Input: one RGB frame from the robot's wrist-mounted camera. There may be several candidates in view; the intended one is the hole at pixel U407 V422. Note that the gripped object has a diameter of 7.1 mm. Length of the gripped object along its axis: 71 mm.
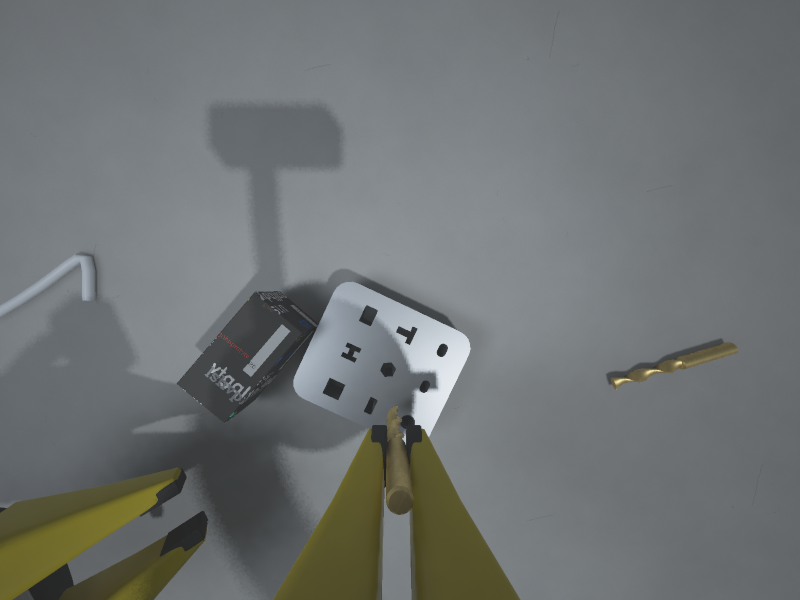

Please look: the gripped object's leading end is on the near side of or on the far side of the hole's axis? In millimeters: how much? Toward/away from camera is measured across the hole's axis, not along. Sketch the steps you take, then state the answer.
Leading end at [393, 412], hole at [407, 422]
Gap along the axis ≈ 7.6 mm
Pushed straight in, it lands at [393, 405]
Its miss has a component of 17.6 px to the near side
Scale that way ≈ 1.89 px/mm
Offset = 17.6 / 1.89 = 9.3 mm
=> near side, 9.3 mm

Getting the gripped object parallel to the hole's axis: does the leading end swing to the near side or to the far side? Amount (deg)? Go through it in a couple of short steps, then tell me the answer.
Leading end at [393, 412]
50 mm back along its center line: [397, 460]
If it were straight, that would be at [394, 476]
The difference has a component of 14.9 px to the near side
At about 3.02 px/mm, that's 14.9 / 3.02 = 4.9 mm
Its rear end leans asin(4.9 / 50) = 6° that way, so its leading end points to the far side
=> near side, 6°

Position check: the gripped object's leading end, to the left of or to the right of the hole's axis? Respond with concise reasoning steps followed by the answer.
Leading end at [393, 412], hole at [407, 422]
Gap along the axis ≈ 7.6 mm
Pushed straight in, it lands at [393, 405]
Its miss has a component of 12.6 px left
Scale that way ≈ 1.92 px/mm
Offset = 12.6 / 1.92 = 6.6 mm
=> left

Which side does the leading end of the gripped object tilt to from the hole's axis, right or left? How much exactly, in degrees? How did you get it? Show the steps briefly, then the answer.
Leading end at [393, 412]
50 mm back along its center line: [397, 460]
If it were straight, that would be at [394, 476]
The difference has a component of 4.0 px right
At about 3.1 px/mm, that's 4.0 / 3.1 = 1.3 mm
Its rear end leans asin(1.3 / 50) = 1° that way, so its leading end points left
=> left, 1°
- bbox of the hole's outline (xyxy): [400, 415, 414, 429]
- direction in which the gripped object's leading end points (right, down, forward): [-0.03, 0.06, 1.00]
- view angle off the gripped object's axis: 17°
